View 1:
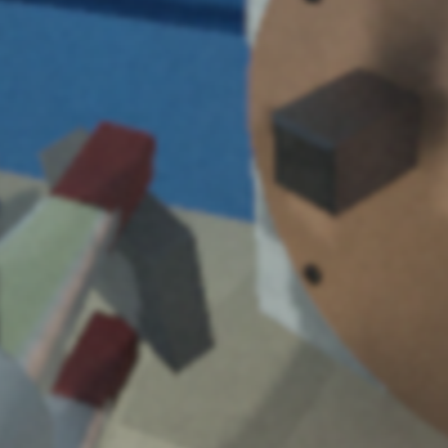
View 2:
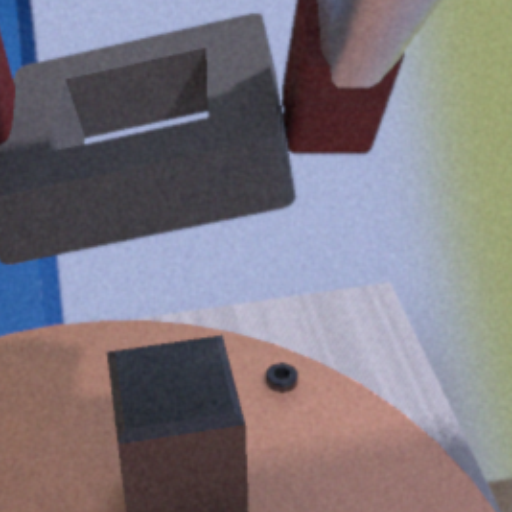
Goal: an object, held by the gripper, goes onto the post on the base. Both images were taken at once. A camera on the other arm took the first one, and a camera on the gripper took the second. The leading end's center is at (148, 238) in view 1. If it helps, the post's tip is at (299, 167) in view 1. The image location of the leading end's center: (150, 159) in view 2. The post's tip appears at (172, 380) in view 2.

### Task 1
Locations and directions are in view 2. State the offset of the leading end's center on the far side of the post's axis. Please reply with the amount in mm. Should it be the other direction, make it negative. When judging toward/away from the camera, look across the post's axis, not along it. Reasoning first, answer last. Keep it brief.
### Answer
View 2: leading end at (150, 159), post at (172, 380)
View 1: leading end at (148, 238), post at (299, 167)
Let g be the gap along the axis, d the offset away from view 2's camera, and s the offset to the right in view 2
s ≈ -0.4 mm
In view 2 it looks 26.0 mm out along the axis: 0.69 g + 0.72 d = 26.0
In view 1 it looks -2.4 mm across the axis (down is positive): -0.75 d - 0.66 s = -2.4
Solving: g = 34.0 mm, d = 3.6 mm
Answer: 3.6
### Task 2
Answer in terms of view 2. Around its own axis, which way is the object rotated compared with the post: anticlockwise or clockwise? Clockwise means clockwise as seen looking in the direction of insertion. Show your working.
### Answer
Across its leading end, its midline runs from (20, 187) to (285, 130)
Matched to the post, that would run from (18, 198) to (282, 121)
So it's rolled about 8° clockwise
Answer: clockwise
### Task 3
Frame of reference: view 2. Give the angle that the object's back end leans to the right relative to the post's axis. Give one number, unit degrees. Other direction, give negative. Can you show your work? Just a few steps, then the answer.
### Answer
Leading end at (150, 159)
10 mm back along its center line: (128, 88)
If it were straight, that would be at (144, 89)
The difference has a component of 16.0 px to the left
At about 8.55 px/mm, that's 16.0 / 8.55 = 1.9 mm
Its back end leans asin(1.9 / 10) = 11° that way, so its leading end points to the right
Answer: -11
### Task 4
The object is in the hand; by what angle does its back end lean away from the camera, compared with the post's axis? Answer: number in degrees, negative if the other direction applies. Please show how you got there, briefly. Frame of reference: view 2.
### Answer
If it were straight, the object would be seen about 56° from end-on
It's seen about 61° from end-on
Its back end leans 61 - 56 = 5° further from the camera, so its leading end points nearer to the camera
Answer: 5
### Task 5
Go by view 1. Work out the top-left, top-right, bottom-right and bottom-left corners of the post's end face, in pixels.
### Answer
(271, 121), (326, 150), (326, 213), (273, 183)
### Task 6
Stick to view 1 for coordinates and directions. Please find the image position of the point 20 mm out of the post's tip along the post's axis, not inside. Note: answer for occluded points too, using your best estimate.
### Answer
(220, 213)
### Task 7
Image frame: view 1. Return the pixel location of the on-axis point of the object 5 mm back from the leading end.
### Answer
(125, 253)
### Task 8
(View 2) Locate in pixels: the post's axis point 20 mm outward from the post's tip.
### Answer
(163, 265)
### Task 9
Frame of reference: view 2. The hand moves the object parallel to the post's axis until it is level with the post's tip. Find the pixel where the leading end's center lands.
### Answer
(167, 361)
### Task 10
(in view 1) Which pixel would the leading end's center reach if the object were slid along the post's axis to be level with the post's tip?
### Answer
(285, 160)
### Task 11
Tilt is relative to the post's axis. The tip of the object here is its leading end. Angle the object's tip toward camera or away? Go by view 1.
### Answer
away
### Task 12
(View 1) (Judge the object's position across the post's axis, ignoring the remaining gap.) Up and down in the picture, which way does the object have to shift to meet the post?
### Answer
Down
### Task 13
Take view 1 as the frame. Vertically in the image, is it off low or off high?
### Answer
High
